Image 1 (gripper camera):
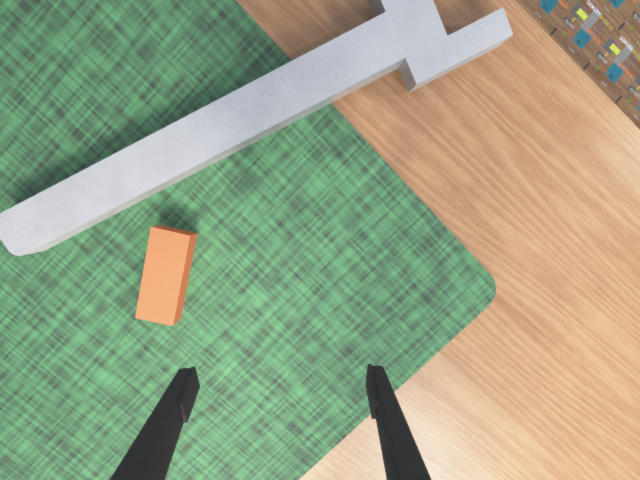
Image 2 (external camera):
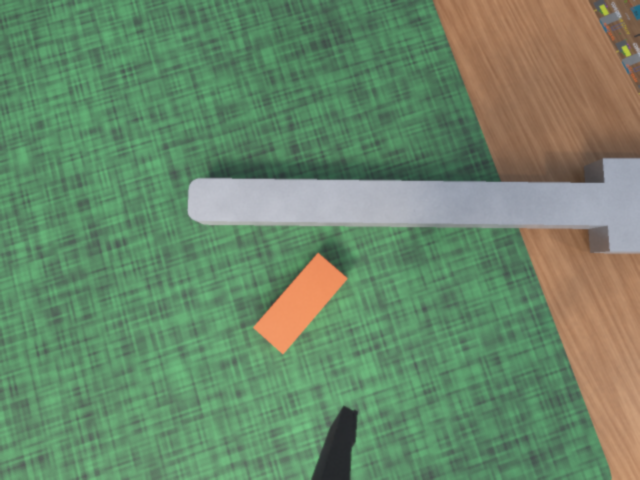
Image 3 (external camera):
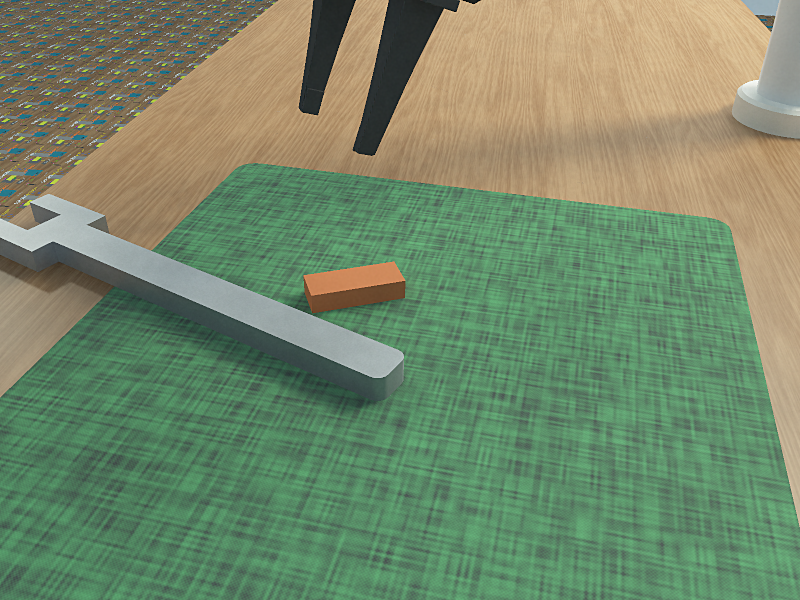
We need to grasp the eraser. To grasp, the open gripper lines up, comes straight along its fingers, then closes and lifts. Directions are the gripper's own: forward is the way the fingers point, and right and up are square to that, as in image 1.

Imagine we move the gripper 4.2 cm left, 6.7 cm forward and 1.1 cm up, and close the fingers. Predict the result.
A finger hits the eraser on the way in.

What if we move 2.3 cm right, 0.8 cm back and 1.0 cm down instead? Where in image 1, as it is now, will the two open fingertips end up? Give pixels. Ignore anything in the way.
[255, 410] and [424, 407]

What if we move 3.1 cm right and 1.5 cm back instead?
[274, 411] and [459, 408]

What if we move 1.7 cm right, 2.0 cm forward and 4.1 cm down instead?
[256, 397] and [385, 395]

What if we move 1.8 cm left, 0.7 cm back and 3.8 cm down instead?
[164, 451] and [319, 448]

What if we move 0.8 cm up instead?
[194, 362] and [368, 360]

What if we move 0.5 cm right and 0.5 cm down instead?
[213, 384] and [378, 381]

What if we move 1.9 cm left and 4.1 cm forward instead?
[184, 307] and [316, 306]
